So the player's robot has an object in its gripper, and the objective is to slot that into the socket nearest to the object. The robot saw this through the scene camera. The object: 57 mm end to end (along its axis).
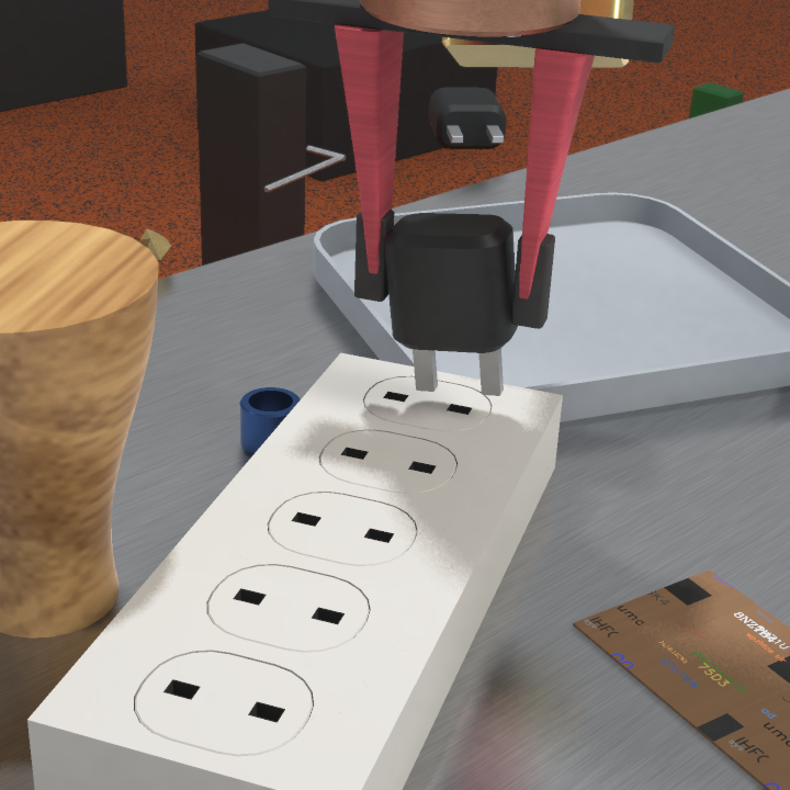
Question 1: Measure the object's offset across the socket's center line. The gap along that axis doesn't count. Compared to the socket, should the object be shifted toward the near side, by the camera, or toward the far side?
Toward the far side, 6.5 mm.

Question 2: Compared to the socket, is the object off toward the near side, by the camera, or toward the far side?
Toward the near side, 6.5 mm.

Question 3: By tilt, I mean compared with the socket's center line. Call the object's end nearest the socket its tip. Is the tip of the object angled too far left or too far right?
Too far right

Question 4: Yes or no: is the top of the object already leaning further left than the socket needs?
yes

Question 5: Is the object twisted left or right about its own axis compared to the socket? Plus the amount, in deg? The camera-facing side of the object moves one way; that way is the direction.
right, 1°

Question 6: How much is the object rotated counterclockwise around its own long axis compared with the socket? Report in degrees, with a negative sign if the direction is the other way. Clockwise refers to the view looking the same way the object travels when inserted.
1

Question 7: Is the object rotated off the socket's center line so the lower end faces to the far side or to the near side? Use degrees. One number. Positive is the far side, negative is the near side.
-2

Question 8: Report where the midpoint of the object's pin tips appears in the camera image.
[459, 391]

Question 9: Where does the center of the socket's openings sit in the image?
[427, 402]

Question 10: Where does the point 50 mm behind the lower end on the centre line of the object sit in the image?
[449, 245]

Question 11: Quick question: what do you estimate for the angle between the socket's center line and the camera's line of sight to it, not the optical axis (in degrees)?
61°

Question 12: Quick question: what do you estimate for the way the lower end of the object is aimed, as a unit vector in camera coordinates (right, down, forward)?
[0.09, 0.89, 0.44]

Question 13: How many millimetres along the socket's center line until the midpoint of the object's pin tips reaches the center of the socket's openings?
8.5 mm

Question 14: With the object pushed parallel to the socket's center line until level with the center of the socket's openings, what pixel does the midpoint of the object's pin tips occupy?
[457, 414]
